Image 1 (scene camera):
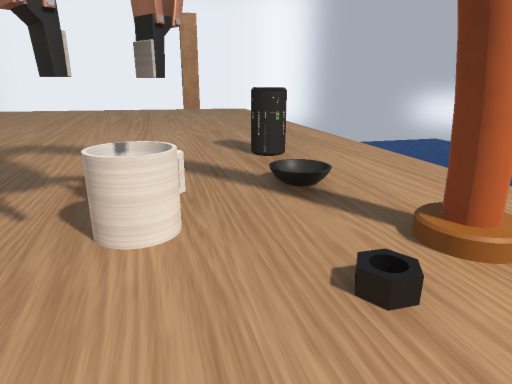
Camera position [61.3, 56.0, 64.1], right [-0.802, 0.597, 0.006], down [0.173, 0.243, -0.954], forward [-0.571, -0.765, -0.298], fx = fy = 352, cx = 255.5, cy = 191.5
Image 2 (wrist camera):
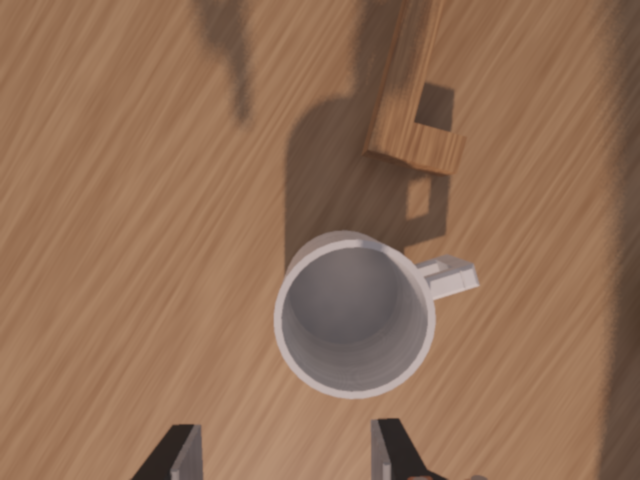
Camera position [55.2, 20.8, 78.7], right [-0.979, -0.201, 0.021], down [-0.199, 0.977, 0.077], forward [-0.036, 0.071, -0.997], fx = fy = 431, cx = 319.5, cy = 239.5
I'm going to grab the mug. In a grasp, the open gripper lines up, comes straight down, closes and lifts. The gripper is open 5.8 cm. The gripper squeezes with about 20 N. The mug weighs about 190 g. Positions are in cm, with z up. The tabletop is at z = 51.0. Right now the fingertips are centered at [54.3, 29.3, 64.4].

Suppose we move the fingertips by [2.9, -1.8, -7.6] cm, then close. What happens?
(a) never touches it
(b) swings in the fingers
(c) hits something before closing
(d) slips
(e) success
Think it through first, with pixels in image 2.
Open fingertips: [191, 327] and [303, 325]
Their height above the table: 5.7 cm
Way in: clear.
The fingers overlap it by 1.9 cm from their tips.
Width at the pads: 0.5 cm
Once gripped, the pads press on it about 10° from head-on.
Weight: about 190 g
Center of mass: [357, 297], 4.2 cm horizontally from the middle of where it's gripped
The pads can hold that.
Answer: e

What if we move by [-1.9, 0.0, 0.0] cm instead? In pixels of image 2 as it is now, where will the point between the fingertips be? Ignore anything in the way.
[341, 464]

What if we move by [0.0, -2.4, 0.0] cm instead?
[300, 389]

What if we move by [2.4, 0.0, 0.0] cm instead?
[217, 441]

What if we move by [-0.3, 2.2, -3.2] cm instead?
[289, 461]

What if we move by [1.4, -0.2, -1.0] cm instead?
[251, 427]

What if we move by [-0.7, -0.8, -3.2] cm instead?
[311, 395]

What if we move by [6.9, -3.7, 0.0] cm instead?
[107, 311]

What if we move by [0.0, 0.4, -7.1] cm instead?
[293, 381]
